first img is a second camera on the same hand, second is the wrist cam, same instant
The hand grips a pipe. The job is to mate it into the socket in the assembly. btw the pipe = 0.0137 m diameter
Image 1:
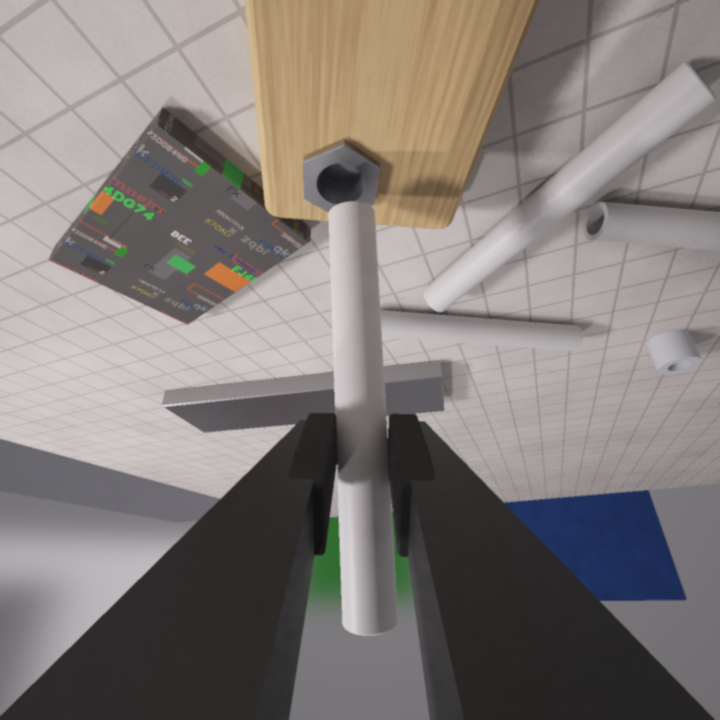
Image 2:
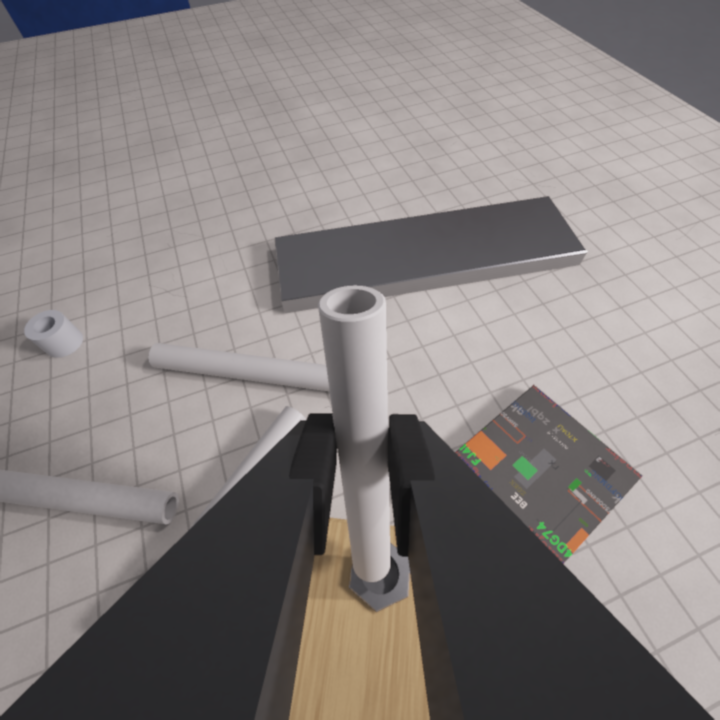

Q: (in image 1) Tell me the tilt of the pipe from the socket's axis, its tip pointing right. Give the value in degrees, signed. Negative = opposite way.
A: -2
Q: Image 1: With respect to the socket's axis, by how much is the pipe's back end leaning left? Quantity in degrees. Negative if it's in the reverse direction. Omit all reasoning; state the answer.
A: -2
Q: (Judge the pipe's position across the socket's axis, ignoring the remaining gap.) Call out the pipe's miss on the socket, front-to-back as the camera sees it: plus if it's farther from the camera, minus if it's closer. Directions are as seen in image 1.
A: +2.4 mm
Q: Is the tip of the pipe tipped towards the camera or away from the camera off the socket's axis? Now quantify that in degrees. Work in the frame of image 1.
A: Towards, 19°
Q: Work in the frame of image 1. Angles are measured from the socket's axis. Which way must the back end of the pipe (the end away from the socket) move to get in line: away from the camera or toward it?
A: Toward it
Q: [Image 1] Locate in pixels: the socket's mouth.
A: (340, 185)
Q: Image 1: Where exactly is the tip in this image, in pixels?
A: (351, 214)
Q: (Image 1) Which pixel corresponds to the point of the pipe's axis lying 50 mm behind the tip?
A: (359, 383)
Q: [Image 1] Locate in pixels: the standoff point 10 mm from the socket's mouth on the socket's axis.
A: (340, 208)
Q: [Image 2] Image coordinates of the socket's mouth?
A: (380, 572)
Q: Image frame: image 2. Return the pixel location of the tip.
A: (371, 562)
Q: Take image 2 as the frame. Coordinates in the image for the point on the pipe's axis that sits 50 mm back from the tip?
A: (365, 480)
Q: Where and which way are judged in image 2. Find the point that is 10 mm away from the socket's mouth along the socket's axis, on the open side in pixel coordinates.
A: (380, 570)
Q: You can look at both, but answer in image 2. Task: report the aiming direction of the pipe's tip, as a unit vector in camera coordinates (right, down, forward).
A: [0.05, 0.78, 0.62]
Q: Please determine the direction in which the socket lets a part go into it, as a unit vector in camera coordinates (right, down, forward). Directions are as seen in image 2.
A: [0.03, 0.53, 0.85]
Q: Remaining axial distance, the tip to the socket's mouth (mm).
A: 9.8 mm
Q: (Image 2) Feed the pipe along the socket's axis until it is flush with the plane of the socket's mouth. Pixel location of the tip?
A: (371, 565)
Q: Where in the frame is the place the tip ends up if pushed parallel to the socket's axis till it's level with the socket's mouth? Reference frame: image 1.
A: (351, 192)
